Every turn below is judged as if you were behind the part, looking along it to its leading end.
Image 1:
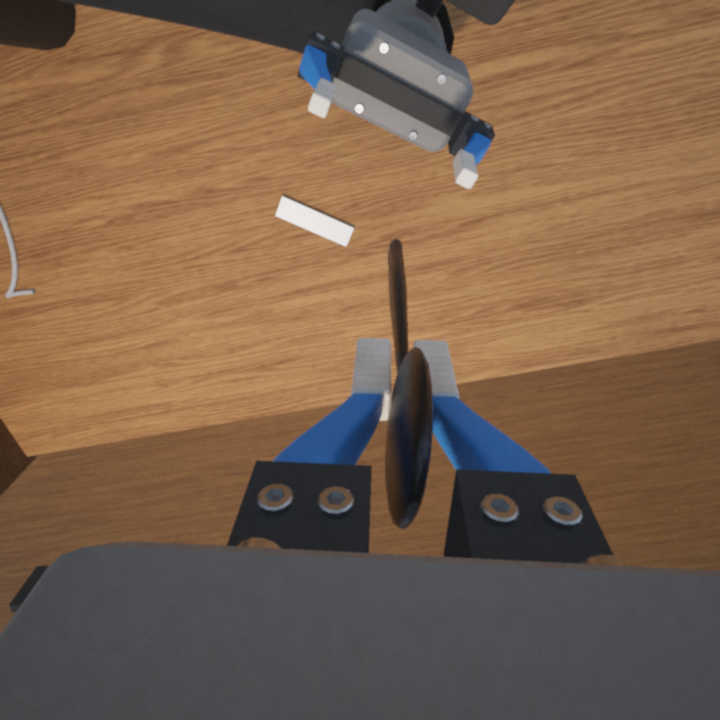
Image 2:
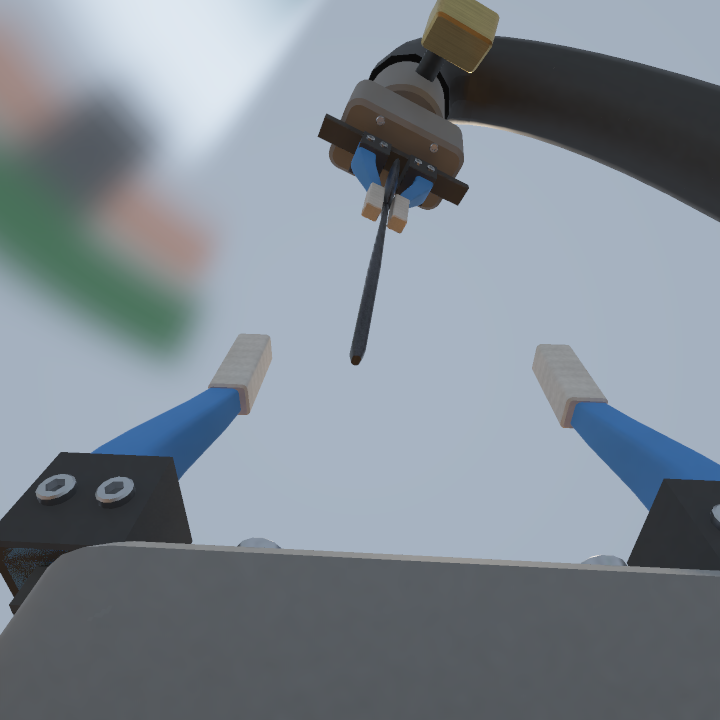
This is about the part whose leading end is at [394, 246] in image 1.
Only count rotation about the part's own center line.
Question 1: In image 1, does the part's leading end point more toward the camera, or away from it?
Away

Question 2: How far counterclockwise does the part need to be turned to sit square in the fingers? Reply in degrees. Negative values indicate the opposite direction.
+10
